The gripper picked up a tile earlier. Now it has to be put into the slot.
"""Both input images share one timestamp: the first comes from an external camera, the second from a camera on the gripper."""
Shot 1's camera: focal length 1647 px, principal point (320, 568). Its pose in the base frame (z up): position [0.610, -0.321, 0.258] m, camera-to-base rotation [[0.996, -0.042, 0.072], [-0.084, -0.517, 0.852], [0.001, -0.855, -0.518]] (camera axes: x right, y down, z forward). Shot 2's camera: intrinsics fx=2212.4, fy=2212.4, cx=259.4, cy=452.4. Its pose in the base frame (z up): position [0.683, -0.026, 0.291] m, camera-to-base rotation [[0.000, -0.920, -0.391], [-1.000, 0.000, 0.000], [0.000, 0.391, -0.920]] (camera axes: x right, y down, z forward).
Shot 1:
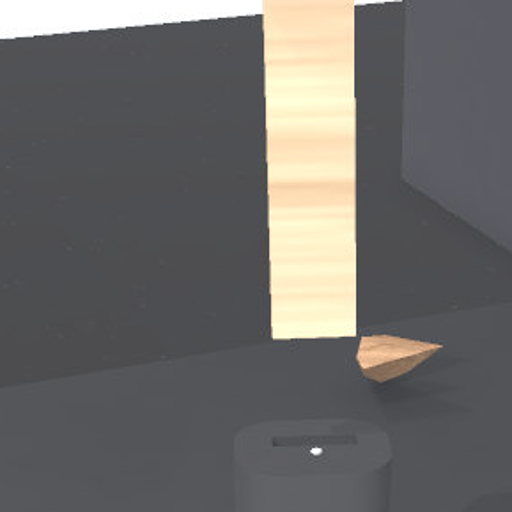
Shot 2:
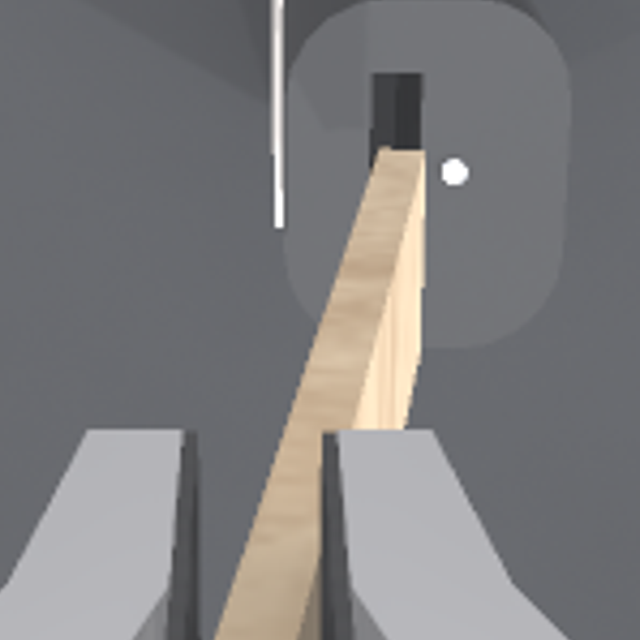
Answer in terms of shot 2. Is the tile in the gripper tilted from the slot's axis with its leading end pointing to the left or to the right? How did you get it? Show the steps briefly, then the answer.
Leading end at (400, 251)
50 mm back along its center line: (323, 543)
If it were straight, that would be at (455, 543)
The difference has a component of 129.4 px to the left
At about 18.93 px/mm, that's 129.4 / 18.93 = 6.8 mm
Its rear end leans asin(6.8 / 50) = 8° that way, so its leading end points to the right
Final answer: Right
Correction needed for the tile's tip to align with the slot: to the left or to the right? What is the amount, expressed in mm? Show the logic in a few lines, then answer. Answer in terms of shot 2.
Leading end at (400, 251), slot at (394, 171)
Gap along the axis ≈ 21.4 mm
Pushed straight in, it lands at (385, 171)
Its miss has a component of 9.4 px to the left
Scale that way ≈ 12.17 px/mm
Offset = 9.4 / 12.17 = 0.8 mm
Final answer: Right, 0.8 mm
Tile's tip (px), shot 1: (313, 335)
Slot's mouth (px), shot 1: (314, 440)
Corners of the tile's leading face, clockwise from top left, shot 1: (271, 335), (354, 332), (356, 336), (272, 339)
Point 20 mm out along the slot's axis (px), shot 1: (314, 344)
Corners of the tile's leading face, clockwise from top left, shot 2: (379, 148), (426, 149), (420, 351), (375, 349)
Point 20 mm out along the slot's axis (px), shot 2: (409, 245)
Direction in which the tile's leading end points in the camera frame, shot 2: [0.14, -0.39, 0.91]
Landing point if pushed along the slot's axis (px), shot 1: (313, 438)
